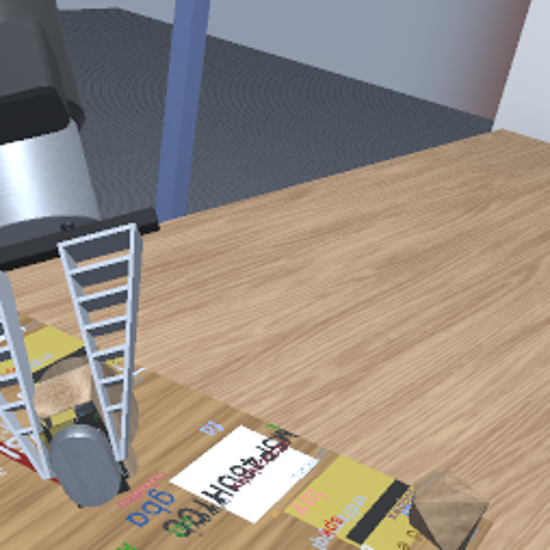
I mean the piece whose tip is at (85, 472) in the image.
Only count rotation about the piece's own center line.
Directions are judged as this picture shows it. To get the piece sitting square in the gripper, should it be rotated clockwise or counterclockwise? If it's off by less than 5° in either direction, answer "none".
clockwise
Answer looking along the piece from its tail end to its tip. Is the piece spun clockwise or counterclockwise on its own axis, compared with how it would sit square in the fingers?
clockwise
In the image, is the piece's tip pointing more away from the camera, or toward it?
toward
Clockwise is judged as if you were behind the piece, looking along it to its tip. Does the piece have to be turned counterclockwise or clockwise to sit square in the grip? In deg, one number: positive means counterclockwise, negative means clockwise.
7
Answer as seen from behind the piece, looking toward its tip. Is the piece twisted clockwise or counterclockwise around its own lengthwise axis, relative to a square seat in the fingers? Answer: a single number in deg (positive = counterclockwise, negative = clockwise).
-7
